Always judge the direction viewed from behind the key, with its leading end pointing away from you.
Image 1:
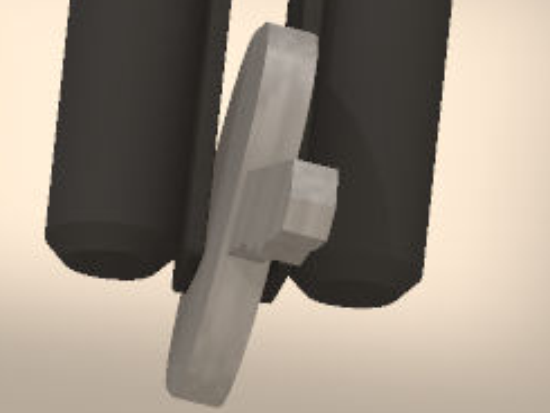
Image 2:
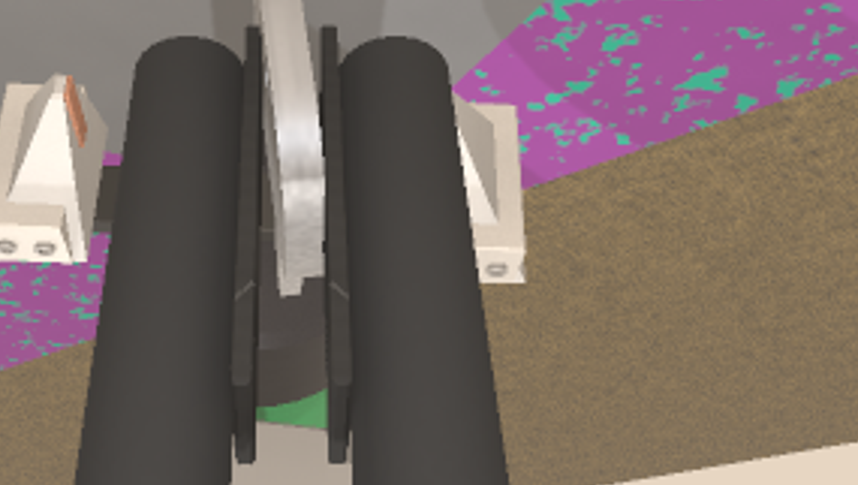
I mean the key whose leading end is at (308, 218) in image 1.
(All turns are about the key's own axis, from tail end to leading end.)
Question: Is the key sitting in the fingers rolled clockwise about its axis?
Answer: no
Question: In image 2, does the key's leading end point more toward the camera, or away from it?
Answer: away
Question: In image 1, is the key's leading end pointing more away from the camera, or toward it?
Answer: toward
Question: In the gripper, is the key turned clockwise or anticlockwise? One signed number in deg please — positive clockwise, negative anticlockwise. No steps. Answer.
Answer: -7
